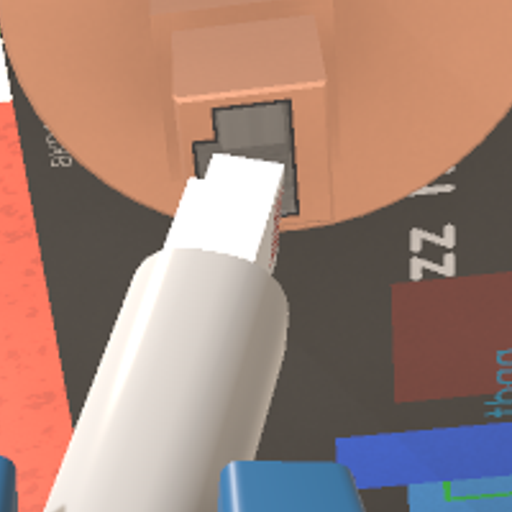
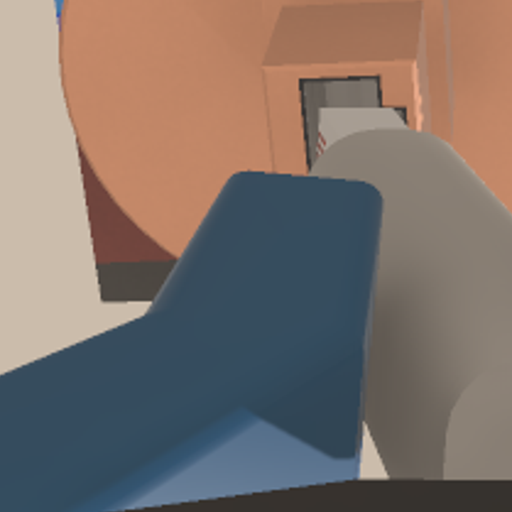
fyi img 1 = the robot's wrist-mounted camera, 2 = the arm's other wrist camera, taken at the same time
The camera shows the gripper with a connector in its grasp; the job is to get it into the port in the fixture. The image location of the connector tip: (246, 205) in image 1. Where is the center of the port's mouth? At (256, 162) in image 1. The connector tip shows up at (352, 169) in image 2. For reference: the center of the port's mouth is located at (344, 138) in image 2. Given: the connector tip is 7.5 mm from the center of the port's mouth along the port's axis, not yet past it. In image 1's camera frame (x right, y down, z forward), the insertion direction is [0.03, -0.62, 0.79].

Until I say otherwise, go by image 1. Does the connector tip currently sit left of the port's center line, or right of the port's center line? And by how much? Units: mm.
1.3 mm left
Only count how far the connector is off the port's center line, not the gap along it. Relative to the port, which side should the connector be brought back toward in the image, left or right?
Right
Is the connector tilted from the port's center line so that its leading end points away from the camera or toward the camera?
Toward
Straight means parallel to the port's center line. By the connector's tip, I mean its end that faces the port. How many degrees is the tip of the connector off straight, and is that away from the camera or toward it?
9°, toward the camera
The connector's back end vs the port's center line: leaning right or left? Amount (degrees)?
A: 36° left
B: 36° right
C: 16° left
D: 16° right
C
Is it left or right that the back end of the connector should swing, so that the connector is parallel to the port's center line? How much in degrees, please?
16° right
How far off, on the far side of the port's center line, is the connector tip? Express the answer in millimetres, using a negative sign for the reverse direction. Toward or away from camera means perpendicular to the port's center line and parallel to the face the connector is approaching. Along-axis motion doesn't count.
0.4
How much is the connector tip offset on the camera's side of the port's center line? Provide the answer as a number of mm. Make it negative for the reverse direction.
-0.4
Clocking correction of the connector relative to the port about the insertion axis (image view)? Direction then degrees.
CCW 9 deg
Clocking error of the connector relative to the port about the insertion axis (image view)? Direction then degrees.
CW 9 deg
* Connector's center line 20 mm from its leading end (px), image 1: (197, 352)
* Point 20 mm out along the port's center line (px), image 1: (267, 269)
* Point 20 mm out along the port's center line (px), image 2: (323, 243)
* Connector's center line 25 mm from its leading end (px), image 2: (411, 263)
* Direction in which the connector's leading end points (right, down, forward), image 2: [-0.26, -0.17, 0.95]
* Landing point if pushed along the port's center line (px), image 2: (358, 133)
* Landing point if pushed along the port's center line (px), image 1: (242, 168)
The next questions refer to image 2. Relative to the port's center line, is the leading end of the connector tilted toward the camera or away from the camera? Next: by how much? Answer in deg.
13° away
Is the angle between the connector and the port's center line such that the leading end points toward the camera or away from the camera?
Away
